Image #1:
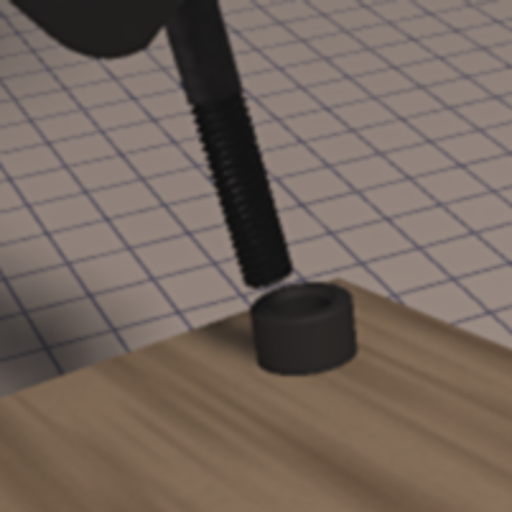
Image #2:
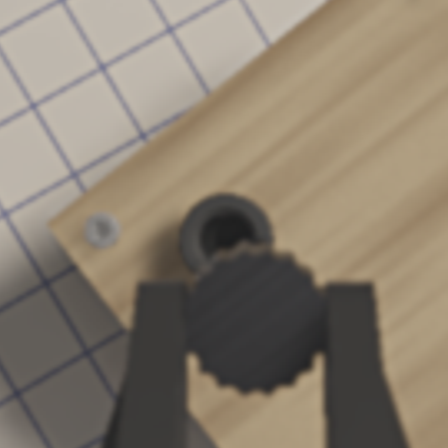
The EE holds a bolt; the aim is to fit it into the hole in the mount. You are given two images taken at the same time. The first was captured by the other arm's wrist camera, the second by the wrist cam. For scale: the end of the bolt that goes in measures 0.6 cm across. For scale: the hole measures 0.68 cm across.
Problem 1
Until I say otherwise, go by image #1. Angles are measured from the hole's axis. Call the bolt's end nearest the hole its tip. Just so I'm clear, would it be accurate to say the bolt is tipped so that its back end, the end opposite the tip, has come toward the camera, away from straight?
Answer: Yes
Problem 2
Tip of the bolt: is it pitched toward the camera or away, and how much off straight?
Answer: Away, 2°
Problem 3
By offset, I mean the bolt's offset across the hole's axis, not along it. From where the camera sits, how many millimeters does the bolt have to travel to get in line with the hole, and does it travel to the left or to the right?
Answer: 3.2 mm, to the right
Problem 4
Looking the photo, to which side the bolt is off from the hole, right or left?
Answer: Left
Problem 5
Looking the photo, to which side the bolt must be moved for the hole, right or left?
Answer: Right
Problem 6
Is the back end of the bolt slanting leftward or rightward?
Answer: It slants leftward.
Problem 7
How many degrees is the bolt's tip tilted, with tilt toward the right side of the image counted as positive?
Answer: 9°
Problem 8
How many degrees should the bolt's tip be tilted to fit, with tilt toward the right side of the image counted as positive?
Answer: -9°
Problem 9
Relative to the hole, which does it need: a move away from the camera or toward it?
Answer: away
